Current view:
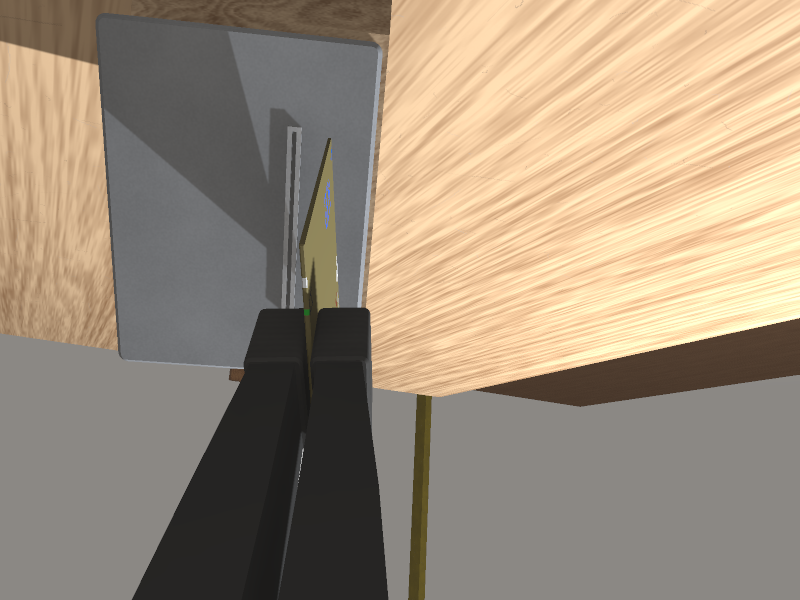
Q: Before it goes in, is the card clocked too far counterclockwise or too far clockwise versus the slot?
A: counterclockwise
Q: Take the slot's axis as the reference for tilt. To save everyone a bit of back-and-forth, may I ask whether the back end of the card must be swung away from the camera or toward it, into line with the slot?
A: Toward
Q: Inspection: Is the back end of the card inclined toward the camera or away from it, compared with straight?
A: The back end is inclined 3° away from the camera.
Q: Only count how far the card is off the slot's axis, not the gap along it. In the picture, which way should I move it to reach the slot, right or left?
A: left
